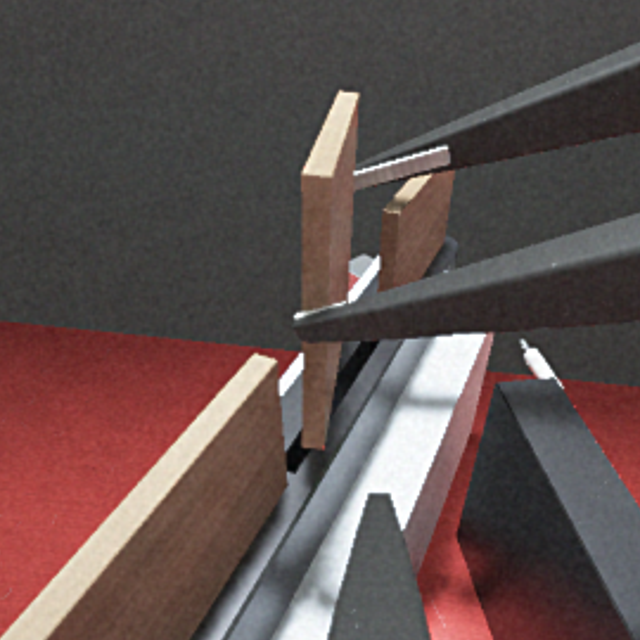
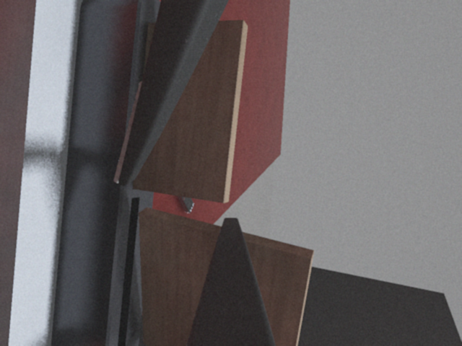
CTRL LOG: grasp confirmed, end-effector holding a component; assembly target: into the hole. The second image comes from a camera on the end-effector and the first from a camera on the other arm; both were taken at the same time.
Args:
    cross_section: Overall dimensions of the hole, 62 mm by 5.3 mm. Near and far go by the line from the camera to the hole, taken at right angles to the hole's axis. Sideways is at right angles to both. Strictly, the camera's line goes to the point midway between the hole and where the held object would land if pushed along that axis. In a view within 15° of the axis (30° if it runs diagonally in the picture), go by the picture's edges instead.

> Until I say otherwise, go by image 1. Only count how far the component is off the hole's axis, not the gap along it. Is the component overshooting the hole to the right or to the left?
left
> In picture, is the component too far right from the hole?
No
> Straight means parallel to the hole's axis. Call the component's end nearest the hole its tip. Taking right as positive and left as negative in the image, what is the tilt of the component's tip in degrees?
-2°
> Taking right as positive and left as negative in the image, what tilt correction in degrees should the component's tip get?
2°
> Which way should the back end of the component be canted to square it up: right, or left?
It should be canted left.
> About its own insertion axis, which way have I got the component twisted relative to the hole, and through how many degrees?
Counterclockwise, through 18 degrees.
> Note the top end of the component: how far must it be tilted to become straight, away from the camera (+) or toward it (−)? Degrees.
-4°
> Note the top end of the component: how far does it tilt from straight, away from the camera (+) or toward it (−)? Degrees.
4°
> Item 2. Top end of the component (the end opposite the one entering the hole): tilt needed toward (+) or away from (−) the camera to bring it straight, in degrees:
4°
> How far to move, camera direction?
3 mm toward the camera.
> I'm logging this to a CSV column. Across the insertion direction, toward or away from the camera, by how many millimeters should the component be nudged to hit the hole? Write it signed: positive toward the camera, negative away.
3
